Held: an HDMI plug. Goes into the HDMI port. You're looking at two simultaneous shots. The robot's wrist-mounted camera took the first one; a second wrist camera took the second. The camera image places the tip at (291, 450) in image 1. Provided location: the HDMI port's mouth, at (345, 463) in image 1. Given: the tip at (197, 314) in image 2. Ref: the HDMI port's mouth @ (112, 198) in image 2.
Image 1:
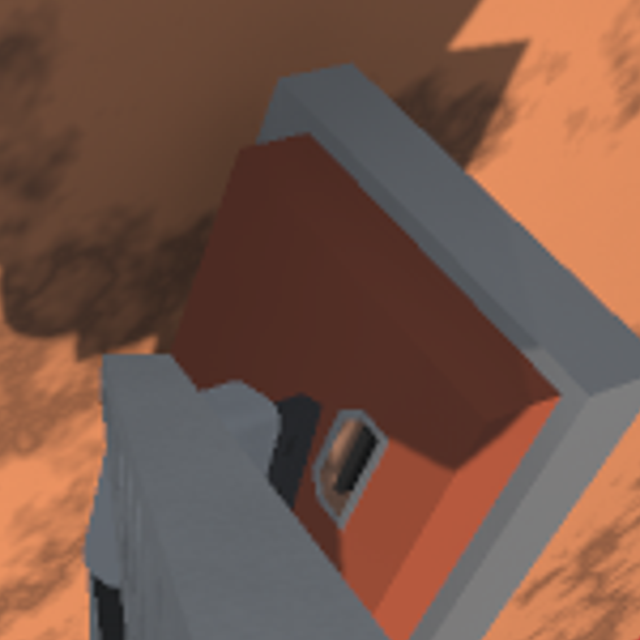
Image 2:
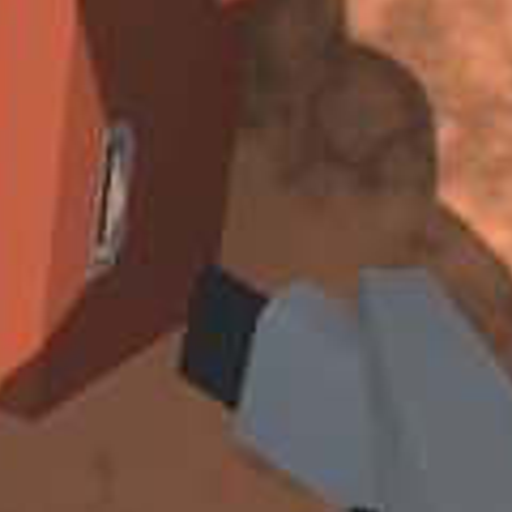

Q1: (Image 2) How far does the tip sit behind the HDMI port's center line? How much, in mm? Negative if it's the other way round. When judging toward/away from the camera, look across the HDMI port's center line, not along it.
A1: 2.0

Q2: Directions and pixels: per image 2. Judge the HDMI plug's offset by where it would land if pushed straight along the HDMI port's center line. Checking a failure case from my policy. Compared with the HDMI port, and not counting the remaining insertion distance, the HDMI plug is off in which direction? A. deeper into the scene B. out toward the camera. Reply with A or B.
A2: A

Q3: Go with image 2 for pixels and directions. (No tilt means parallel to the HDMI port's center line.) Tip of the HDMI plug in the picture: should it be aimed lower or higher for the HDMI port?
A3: lower

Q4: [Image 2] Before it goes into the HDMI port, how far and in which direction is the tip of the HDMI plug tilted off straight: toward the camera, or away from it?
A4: 3° away from the camera

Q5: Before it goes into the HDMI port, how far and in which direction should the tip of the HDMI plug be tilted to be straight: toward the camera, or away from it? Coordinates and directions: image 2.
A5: 3° toward the camera

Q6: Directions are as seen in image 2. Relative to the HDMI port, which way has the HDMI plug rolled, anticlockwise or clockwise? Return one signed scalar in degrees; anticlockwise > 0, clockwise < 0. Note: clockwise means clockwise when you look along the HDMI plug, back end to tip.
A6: 16

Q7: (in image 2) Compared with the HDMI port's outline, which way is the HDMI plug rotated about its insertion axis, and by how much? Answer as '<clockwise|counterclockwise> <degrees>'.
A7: counterclockwise 16
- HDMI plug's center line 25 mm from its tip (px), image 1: (130, 511)
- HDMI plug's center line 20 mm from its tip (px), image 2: (354, 414)
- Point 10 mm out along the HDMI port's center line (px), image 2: (195, 220)
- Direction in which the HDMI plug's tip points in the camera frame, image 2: [-0.78, -0.44, 0.45]
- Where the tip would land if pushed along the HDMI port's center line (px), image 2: (96, 285)
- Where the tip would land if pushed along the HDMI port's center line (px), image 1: (380, 420)

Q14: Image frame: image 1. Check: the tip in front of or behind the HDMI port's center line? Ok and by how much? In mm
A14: In front, 9.1 mm

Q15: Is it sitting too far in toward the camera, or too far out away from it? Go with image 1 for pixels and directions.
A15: Too far in toward the camera

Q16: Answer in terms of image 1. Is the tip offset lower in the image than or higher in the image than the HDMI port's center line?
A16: Higher

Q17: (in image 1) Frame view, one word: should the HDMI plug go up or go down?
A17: down
